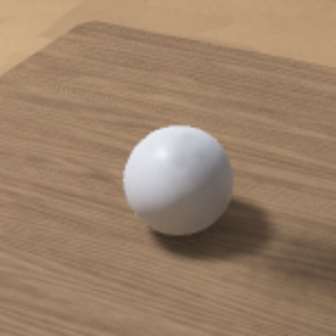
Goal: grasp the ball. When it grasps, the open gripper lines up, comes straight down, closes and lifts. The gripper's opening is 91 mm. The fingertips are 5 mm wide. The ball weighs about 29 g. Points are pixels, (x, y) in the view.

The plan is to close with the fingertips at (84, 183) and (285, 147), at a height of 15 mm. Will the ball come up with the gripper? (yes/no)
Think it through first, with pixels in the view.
Way in: clear.
The fingers overlap it by 20 mm from their tips.
They only catch its edge, so the first finger pushes it aside.
Answer: no
